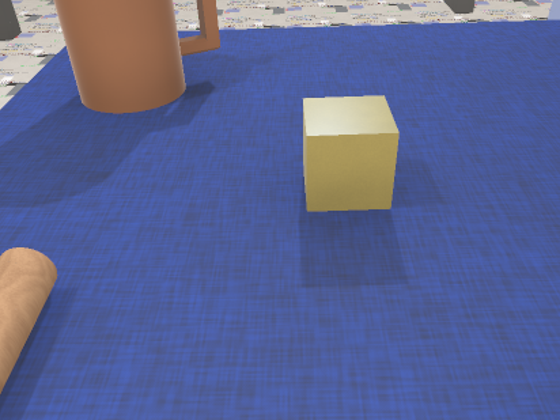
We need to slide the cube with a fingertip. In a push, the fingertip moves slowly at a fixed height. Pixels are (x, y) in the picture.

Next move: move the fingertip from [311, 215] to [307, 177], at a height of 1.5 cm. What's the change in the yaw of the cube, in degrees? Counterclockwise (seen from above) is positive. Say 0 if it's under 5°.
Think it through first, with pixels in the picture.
In the picture, it goes mostly up.
The center of mass is at [346, 152]. Projected to the push's height, it's at [345, 159].
The push's line passes left of the center of mass.
Pushing up, left of the center of mass, turns it clockwise.
Answer: -22
